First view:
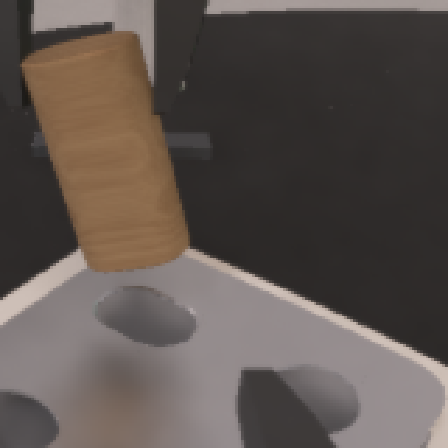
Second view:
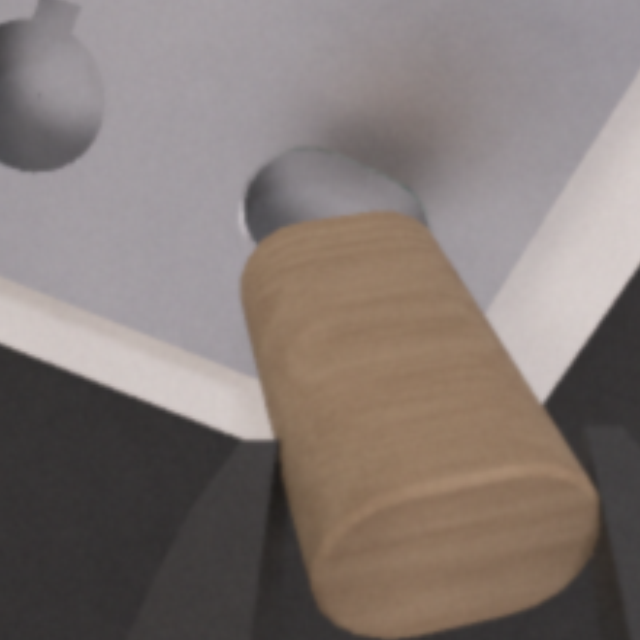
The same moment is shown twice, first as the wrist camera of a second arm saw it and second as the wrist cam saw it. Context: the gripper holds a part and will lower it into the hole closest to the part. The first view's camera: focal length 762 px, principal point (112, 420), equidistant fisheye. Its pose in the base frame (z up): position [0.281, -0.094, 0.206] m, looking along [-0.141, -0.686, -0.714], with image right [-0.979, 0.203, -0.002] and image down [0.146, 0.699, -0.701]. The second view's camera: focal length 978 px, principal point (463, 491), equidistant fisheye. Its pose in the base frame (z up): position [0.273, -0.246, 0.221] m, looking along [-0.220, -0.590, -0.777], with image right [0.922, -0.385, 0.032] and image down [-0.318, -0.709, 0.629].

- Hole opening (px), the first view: (146, 314)
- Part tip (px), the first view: (137, 252)
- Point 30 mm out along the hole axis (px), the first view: (148, 247)
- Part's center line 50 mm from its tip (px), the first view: (100, 120)
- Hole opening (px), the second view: (335, 226)
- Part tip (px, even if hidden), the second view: (341, 277)
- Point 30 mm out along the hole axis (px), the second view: (322, 291)
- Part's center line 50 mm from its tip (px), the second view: (410, 437)
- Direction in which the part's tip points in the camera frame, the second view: [-0.29, -0.63, 0.72]
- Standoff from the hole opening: 29 mm
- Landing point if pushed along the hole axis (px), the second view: (352, 216)
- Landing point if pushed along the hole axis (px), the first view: (136, 316)
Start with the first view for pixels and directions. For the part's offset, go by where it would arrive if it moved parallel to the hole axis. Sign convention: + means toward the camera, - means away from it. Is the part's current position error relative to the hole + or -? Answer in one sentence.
The error is +.
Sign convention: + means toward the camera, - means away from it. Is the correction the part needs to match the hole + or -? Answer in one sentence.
The correction is -.
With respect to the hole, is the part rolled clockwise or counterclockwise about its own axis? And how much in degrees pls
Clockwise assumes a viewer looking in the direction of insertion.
Counterclockwise, 29°
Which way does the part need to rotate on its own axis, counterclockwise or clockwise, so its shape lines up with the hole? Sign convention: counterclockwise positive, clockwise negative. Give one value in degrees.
-29
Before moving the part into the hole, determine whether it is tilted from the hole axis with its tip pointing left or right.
Right
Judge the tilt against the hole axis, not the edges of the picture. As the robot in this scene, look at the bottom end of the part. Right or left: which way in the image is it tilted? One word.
right
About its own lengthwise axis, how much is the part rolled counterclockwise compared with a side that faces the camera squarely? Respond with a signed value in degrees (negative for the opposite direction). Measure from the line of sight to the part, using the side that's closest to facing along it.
-17
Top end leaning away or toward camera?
away
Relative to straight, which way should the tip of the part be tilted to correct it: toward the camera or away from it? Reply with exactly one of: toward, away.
away
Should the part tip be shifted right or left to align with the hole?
Right
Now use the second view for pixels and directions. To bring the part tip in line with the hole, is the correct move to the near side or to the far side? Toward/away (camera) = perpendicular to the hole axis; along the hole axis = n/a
Far side
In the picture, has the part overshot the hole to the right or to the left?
It has overshot to the right.
